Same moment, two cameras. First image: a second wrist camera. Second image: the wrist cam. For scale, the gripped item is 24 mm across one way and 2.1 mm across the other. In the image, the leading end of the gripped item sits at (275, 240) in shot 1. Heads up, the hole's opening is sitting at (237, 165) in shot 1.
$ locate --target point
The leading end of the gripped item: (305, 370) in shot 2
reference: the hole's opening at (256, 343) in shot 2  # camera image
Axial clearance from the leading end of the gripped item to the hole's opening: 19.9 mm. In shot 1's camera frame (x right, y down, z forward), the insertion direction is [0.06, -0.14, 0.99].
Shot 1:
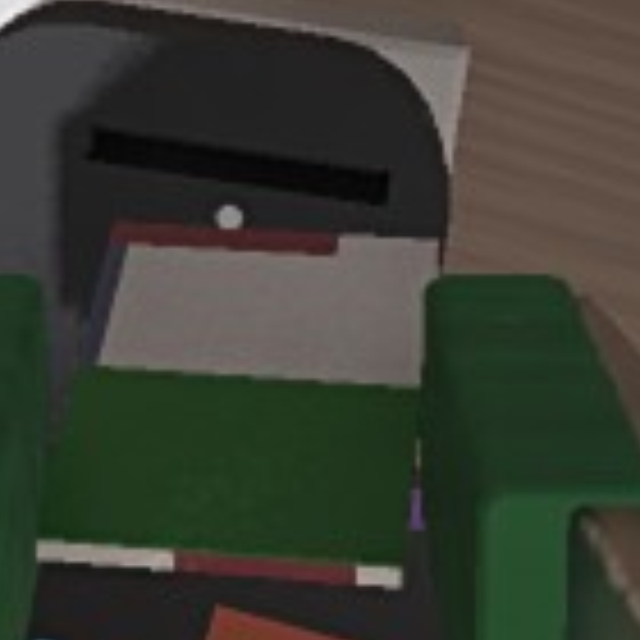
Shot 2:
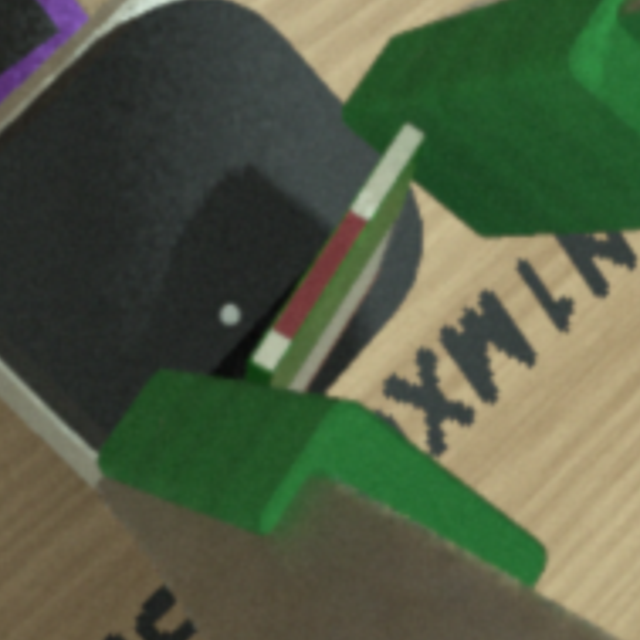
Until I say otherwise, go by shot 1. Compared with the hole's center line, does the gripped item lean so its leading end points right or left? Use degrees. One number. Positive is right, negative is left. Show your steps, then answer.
Leading end at (275, 240)
30 mm back along its center line: (219, 540)
If it were straight, that would be at (264, 354)
The difference has a component of 46.3 px left
At about 15.79 px/mm, that's 46.3 / 15.79 = 2.9 mm
Its back end leans asin(2.9 / 30) = 6° that way, so its leading end points right
Answer: 6
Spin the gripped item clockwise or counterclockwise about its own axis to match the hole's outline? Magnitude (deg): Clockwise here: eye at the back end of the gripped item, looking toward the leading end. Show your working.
Across its leading end, its midline runs from (116, 230) to (438, 249)
Matched to the hole, that would run from (116, 212) to (436, 267)
So it's rolled about 8° counterclockwise
Answer: Clockwise, 8°
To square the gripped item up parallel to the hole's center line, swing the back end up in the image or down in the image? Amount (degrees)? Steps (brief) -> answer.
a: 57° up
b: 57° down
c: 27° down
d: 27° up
Leading end at (275, 240)
30 mm back along its center line: (219, 540)
If it were straight, that would be at (264, 354)
The difference has a component of 203.9 px down in the image
At about 15.23 px/mm, that's 203.9 / 15.23 = 13.4 mm
Its back end leans asin(13.4 / 30) = 27° that way, so its leading end points up in the image
Answer: d
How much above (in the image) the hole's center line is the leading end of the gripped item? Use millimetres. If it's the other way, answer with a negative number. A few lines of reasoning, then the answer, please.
Leading end at (275, 240), hole at (237, 165)
Gap along the axis ≈ 19.9 mm
Pushed straight in, it lands at (281, 182)
Its miss has a component of 16.3 px down in the image
Scale that way ≈ 11.99 px/mm
Offset = 16.3 / 11.99 = 1.4 mm
Answer: -1.4
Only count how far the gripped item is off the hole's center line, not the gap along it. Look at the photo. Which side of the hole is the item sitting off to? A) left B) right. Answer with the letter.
B
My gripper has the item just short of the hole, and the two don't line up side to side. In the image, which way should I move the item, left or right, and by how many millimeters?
Left, 3.6 mm
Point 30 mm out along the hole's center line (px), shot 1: (220, 254)
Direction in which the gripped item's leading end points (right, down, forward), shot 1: [0.15, -0.57, 0.81]
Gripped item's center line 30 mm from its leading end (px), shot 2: (339, 251)
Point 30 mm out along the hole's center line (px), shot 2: (384, 349)
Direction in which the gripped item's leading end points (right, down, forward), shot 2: [-0.13, 0.38, 0.92]
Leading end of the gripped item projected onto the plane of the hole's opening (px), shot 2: (227, 363)
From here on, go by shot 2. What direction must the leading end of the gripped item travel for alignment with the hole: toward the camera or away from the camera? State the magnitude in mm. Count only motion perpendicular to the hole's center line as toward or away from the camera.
Away, 3.1 mm
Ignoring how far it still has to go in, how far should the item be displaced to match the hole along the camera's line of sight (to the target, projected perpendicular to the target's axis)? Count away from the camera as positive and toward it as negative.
+3.1 mm
